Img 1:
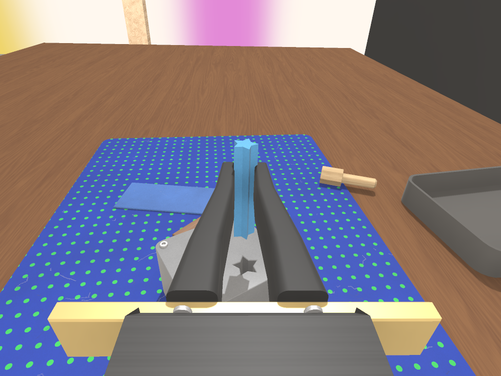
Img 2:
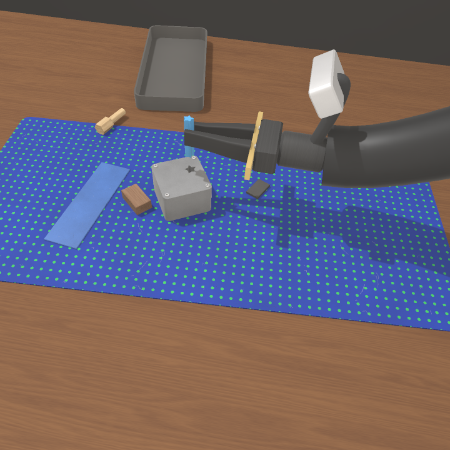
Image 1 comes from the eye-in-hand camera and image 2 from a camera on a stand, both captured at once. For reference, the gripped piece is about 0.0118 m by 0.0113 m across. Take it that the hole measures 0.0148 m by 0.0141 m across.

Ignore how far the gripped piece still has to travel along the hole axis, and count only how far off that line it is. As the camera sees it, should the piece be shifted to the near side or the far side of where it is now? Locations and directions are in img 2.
the far side

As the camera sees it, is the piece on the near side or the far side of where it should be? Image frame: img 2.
the near side

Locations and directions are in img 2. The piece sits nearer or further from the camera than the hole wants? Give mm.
Nearer, 1.8 mm.

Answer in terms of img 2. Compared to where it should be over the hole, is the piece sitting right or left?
left

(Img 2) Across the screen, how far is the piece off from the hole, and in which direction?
1.3 mm to the left

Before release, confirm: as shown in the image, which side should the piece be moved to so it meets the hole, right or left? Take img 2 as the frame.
Right
